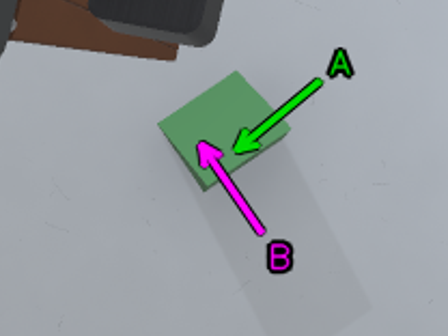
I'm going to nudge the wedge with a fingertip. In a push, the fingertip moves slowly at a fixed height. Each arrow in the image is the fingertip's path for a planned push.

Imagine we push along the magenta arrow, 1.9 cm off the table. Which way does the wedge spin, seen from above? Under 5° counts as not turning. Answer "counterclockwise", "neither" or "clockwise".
clockwise
